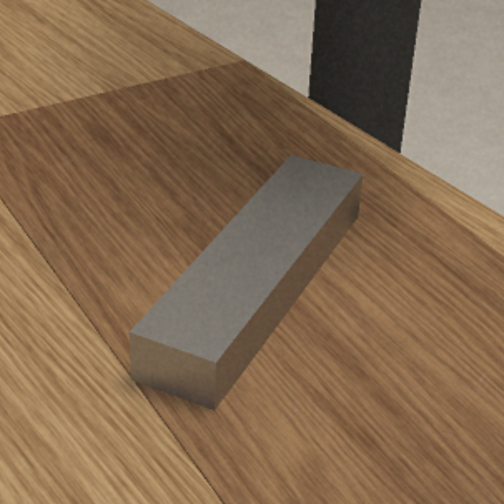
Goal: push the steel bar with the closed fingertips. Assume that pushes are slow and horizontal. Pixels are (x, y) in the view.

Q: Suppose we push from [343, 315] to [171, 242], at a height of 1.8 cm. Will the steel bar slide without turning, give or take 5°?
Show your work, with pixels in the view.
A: In the view, it goes mostly left.
The center of mass is at [257, 267]. Projected to the push's height, it's at [257, 259].
The push's line passes below the center of mass.
Pushing left, below the center of mass, turns it clockwise.
Answer: No.
